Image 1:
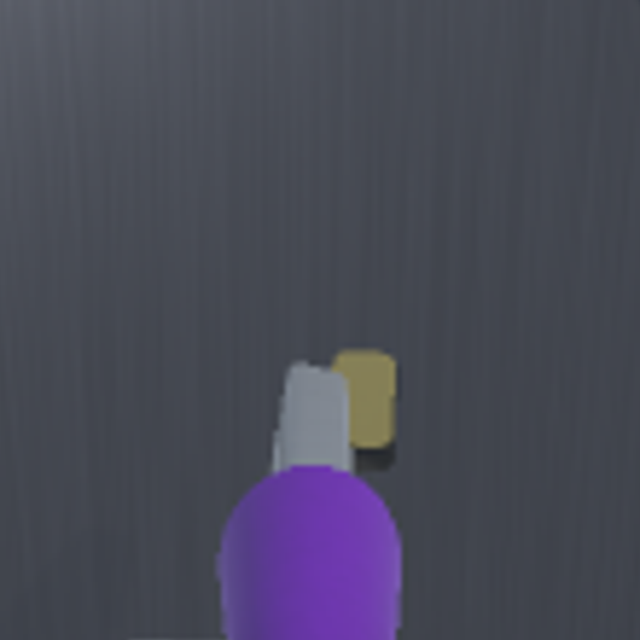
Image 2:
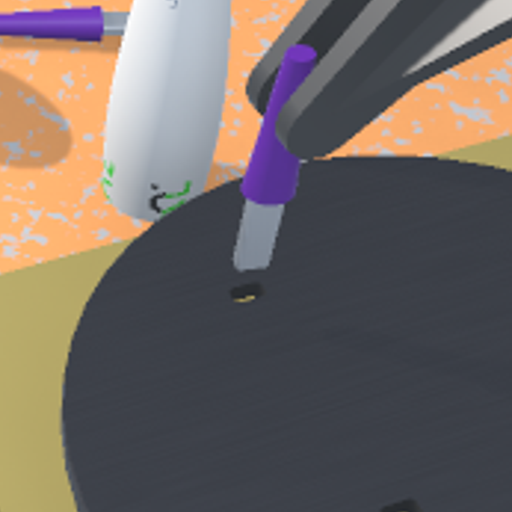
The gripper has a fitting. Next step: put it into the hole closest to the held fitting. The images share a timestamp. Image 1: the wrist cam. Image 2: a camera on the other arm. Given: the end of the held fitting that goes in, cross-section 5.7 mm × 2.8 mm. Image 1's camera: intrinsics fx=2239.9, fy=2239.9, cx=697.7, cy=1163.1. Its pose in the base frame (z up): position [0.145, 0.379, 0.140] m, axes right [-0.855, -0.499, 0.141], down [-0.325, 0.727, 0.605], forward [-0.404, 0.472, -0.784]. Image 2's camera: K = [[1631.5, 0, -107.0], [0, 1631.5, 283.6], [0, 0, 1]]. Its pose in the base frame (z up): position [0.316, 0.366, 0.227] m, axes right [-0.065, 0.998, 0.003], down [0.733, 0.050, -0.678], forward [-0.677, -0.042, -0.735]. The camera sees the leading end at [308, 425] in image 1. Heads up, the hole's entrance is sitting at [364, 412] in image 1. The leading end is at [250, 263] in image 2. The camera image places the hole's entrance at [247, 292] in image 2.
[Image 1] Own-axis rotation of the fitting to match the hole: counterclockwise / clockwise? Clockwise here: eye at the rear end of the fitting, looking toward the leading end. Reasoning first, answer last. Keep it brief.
Across its leading end, its midline runs from [279, 418] to [338, 432]
Matched to the hole, that would run from [278, 423] to [338, 427]
So it's rolled about 10° clockwise
Answer: counterclockwise

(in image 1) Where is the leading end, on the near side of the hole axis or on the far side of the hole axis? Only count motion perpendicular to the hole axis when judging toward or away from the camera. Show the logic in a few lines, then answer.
Image 1: leading end at [308, 425], hole at [364, 412]
Image 2: leading end at [250, 263], hole at [247, 292]
Let g be the gap along the axis, d the offset away from image 1's camera, and s the offset to the right in image 1
s ≈ -2.7 mm
In image 1 it looks 0.5 mm out along the axis: 0.32 g + 0.95 d + 0.03 s = 0.5
In image 2 it looks 4.7 mm out along the axis: 0.69 g + 0.48 d + 0.54 s = 4.7
Solving: g = 11.1 mm, d = -3.1 mm
Answer: near side

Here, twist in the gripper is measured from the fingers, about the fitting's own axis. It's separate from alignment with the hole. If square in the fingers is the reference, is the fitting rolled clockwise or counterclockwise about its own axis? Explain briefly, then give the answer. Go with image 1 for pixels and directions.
Across its leading end, its midline runs from [279, 418] to [338, 432]
Square in the fingers, that would run from [278, 423] to [338, 427]
So it's rolled about 10° clockwise
Answer: clockwise

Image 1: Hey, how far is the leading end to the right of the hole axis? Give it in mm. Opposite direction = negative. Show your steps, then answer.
Leading end at [308, 425], hole at [364, 412]
Gap along the axis ≈ 11.2 mm
Pushed straight in, it lands at [307, 349]
Its miss has a component of 53.9 px left
Scale that way ≈ 19.7 px/mm
Offset = 53.9 / 19.7 = 2.7 mm
Answer: -2.7

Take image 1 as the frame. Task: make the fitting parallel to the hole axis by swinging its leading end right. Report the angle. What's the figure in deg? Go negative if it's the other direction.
0

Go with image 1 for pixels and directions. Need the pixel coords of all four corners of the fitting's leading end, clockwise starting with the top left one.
[289, 359], [349, 373], [327, 489], [269, 476]

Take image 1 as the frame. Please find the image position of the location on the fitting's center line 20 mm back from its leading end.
[311, 598]

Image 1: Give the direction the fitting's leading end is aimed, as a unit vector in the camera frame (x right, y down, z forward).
[-0.14, -0.61, 0.78]

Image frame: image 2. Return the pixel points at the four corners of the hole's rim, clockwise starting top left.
[226, 290], [259, 280], [268, 294], [236, 303]

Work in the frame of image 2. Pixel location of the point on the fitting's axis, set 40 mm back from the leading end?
[296, 73]

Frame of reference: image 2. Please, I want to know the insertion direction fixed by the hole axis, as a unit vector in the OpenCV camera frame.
[0.00, 0.68, 0.74]

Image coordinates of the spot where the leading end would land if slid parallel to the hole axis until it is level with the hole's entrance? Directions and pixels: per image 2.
[239, 308]
